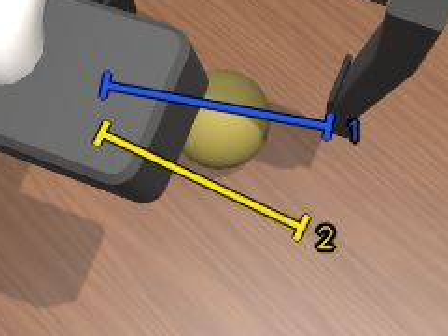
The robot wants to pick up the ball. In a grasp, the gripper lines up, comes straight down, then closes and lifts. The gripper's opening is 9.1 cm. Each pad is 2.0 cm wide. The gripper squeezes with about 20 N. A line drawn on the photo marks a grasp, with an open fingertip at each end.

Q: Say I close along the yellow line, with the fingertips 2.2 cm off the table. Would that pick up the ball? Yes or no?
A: No
